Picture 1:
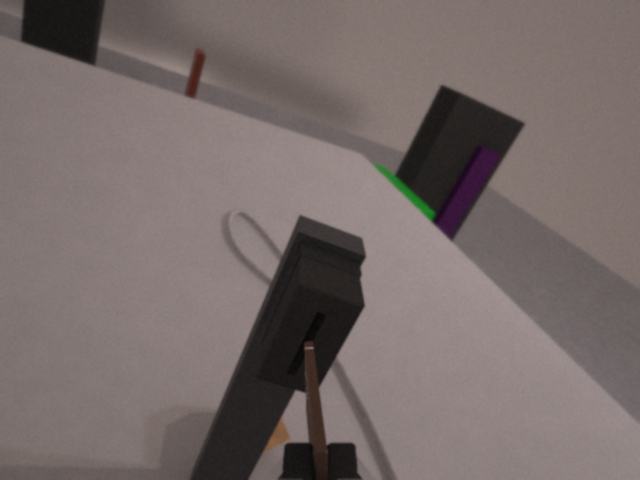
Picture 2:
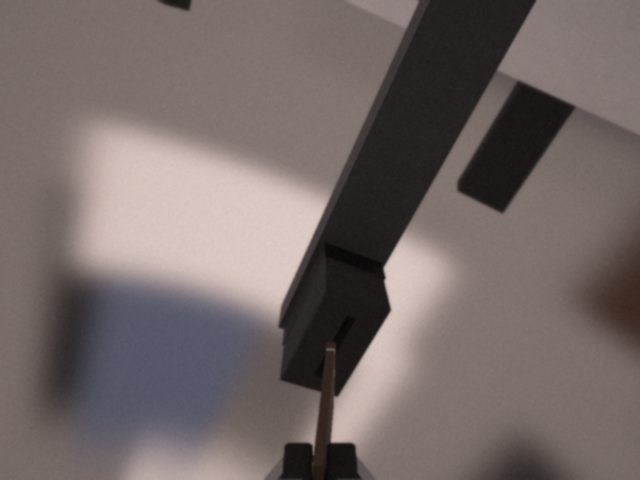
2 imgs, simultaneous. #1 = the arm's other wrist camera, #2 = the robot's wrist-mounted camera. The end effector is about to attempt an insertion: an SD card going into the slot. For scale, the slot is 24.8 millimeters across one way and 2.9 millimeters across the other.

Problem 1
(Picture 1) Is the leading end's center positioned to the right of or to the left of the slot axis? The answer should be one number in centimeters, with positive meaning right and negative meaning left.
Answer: 0.12

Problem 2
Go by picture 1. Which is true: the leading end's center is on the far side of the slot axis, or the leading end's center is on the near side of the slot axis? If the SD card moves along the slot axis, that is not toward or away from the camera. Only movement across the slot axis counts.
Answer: far side

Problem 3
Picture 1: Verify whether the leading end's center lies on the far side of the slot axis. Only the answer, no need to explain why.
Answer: yes

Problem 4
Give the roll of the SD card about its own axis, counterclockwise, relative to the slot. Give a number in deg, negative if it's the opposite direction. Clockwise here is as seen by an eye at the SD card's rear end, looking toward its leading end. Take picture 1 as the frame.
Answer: 22

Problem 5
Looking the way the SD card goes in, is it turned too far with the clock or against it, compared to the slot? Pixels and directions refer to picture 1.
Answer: Against it
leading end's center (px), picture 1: [309, 377]
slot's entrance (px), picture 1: [305, 345]
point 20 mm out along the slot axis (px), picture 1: [303, 400]
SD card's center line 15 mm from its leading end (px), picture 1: [314, 423]
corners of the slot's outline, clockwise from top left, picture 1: [317, 311], [326, 314], [295, 376], [286, 373]
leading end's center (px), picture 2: [330, 375]
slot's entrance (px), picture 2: [334, 348]
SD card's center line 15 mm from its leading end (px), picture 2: [325, 425]
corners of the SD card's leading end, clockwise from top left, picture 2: [327, 341], [335, 342], [334, 405], [326, 404]
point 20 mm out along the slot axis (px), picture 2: [336, 404]
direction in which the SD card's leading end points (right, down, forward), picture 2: [0.10, -0.50, 0.86]
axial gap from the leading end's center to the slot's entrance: 1.13 cm
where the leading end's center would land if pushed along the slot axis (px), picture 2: [330, 345]
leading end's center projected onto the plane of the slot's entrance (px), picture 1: [309, 348]

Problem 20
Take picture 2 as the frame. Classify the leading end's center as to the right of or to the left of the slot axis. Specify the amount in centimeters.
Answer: 0.12 cm left

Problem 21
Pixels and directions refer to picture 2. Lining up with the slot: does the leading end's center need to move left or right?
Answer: right
